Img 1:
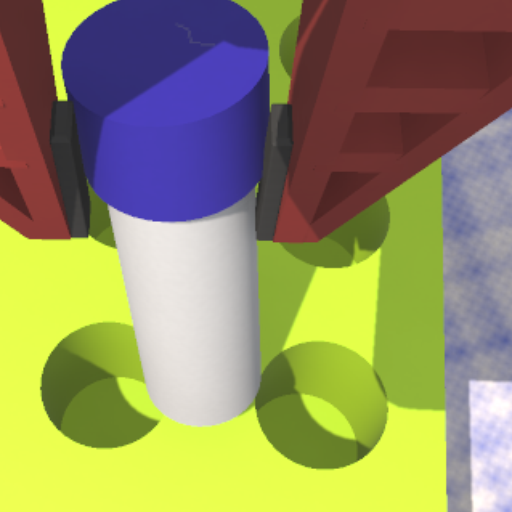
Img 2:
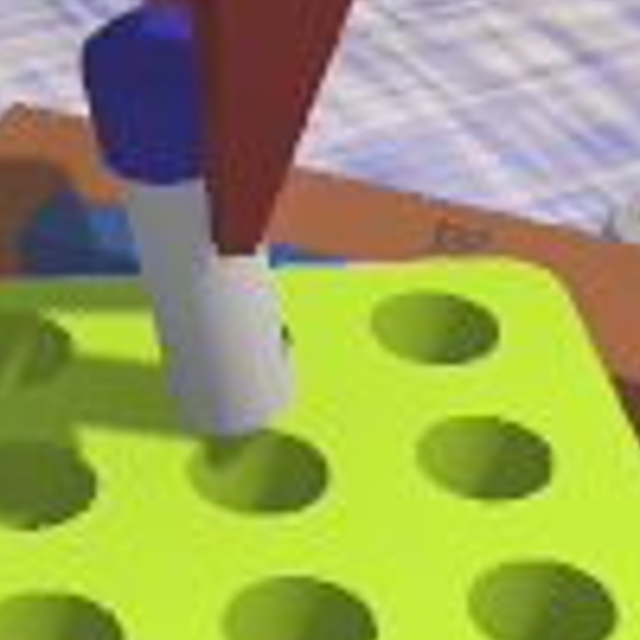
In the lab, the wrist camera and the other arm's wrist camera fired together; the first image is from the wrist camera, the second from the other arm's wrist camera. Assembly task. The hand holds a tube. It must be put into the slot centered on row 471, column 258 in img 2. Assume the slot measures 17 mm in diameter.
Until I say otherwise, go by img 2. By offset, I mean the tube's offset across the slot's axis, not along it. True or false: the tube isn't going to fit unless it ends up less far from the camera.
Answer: True
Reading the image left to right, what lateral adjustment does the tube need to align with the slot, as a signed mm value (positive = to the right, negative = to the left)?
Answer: +3.6 mm
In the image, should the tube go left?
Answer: No
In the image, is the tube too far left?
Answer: Yes
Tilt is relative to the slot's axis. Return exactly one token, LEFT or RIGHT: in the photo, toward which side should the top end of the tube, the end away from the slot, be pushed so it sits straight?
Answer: RIGHT
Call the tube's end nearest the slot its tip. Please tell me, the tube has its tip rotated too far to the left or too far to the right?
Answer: Too far to the right.
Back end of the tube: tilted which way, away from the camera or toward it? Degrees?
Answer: Toward the camera, 9°
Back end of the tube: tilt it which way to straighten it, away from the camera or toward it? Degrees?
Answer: Away from the camera, 9°
